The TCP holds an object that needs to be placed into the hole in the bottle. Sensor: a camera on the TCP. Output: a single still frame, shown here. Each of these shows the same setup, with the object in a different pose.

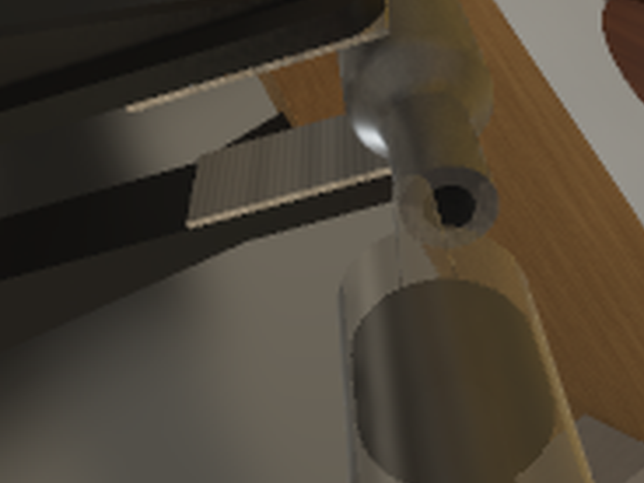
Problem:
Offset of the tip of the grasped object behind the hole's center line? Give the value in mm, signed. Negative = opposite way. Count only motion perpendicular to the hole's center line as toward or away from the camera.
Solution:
-5
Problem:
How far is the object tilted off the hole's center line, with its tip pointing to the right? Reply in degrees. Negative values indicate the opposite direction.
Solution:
1
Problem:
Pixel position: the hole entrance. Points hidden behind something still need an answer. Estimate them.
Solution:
(449, 207)

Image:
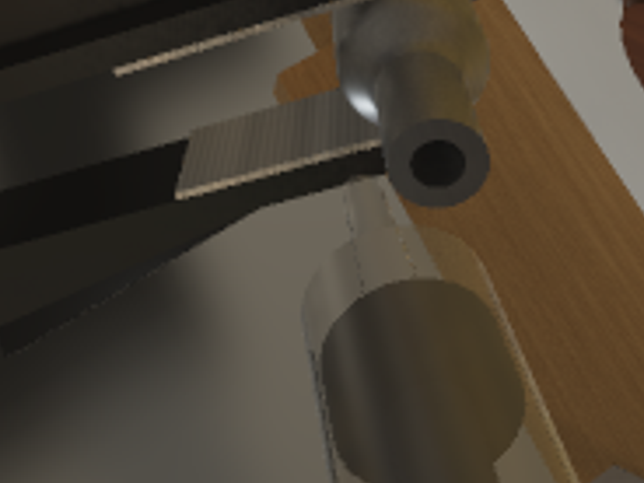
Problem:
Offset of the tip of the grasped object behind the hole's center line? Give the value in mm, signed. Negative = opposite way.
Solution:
2
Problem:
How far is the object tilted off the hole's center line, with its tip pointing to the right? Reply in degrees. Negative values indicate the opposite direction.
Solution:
-7
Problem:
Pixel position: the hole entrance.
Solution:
(438, 164)

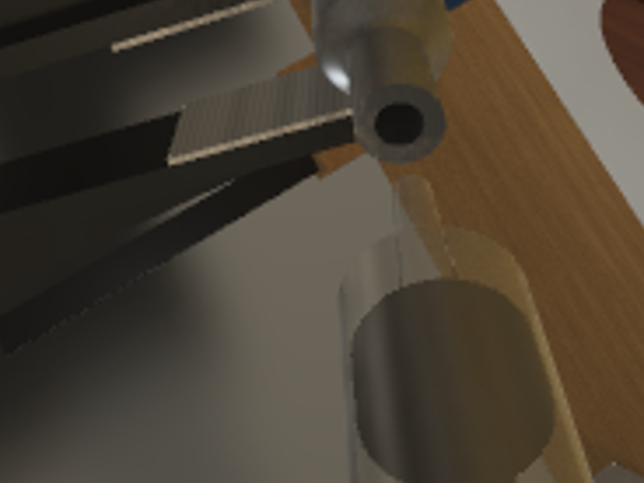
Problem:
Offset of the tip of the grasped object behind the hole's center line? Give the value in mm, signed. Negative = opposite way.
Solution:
0
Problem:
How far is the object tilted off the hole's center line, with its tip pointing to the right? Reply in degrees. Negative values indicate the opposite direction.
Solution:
0
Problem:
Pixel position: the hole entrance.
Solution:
(399, 124)

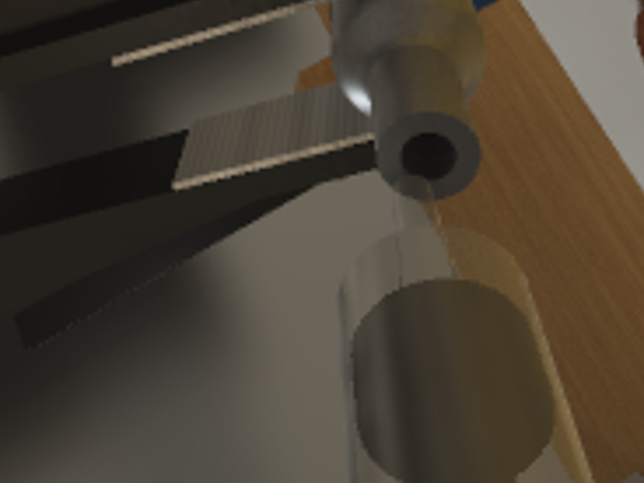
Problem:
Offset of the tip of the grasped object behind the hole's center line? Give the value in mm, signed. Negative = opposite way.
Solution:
4
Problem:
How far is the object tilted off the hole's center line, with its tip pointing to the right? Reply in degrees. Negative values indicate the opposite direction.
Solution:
-2
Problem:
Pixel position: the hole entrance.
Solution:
(428, 156)

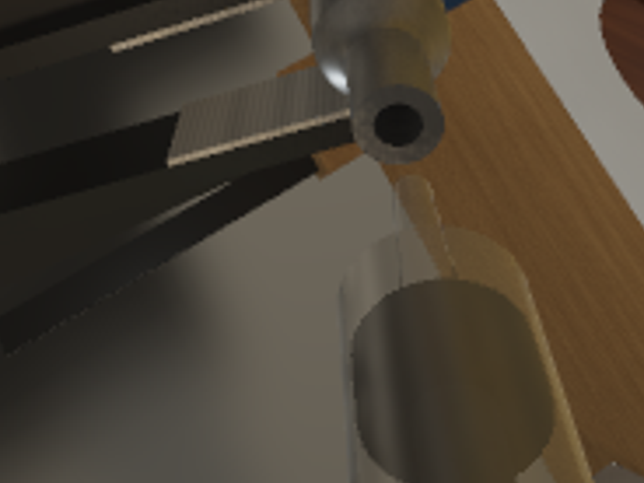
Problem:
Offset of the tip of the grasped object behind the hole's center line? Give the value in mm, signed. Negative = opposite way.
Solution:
0
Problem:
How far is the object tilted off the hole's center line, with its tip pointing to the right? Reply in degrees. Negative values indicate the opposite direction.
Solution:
0
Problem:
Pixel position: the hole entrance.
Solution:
(398, 125)

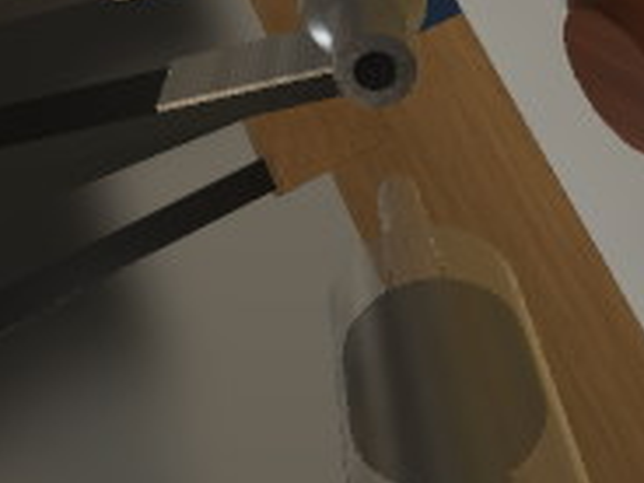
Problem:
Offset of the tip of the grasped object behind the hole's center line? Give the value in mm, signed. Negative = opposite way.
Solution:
0
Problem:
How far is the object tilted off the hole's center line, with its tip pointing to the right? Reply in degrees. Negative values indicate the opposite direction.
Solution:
-2
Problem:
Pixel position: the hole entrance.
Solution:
(375, 71)

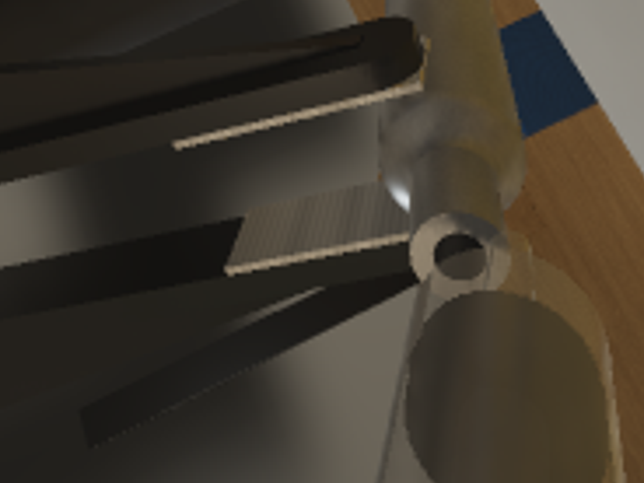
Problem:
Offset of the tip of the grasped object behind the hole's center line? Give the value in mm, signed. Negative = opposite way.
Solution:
-3
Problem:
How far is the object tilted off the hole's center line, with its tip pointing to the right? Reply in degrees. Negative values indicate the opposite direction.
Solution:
7
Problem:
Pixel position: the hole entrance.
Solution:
(459, 257)

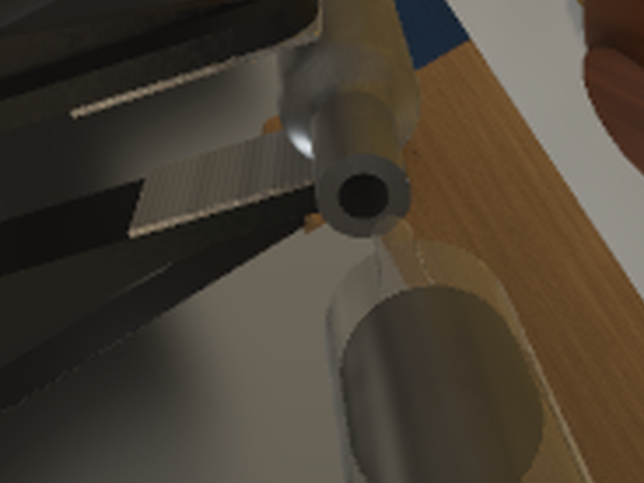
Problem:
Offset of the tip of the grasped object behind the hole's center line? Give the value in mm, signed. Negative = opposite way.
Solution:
1
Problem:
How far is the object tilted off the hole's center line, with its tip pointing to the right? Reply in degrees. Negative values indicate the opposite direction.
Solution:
-3
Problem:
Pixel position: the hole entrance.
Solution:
(363, 196)
